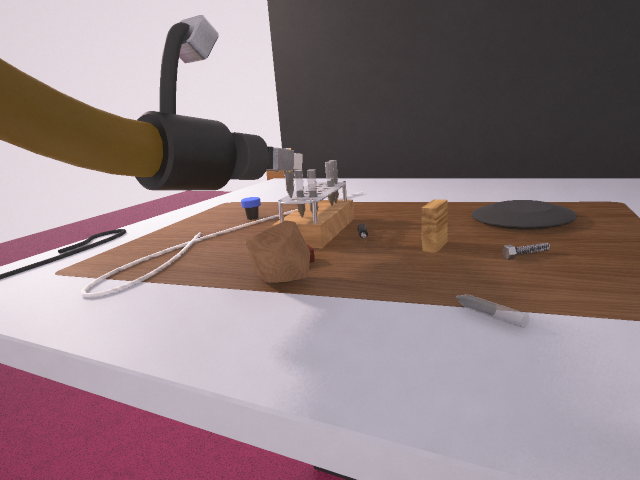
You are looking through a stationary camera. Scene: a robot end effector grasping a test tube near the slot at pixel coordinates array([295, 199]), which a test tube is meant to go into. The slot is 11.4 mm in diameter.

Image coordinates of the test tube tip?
(291, 197)
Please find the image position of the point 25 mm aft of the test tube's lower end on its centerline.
(289, 176)
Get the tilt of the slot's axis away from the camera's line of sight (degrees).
79
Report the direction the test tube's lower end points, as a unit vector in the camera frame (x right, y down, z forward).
[0.07, 0.95, 0.30]
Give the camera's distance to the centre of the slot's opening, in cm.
54.2 cm
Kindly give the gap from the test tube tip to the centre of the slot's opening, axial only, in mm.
2
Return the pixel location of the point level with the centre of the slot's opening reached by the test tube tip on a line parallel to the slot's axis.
(291, 199)
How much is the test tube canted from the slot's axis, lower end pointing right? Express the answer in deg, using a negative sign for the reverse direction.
0
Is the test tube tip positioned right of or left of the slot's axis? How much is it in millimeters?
5 mm left
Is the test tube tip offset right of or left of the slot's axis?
Left
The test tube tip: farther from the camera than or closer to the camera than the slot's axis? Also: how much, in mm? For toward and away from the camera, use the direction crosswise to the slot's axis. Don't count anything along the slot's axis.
Can't tell exactly from this view: somewhere between 4 mm closer and 21 mm farther. A closer look or another angle would help.
